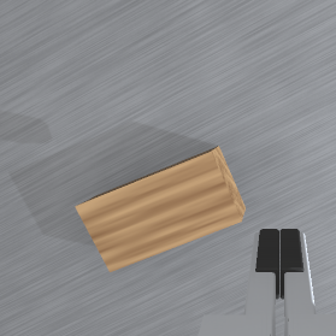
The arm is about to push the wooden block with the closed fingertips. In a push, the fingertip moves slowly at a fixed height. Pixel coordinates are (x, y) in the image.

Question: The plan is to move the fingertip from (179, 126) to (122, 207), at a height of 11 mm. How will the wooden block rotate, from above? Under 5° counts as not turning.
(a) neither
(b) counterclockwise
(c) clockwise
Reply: b
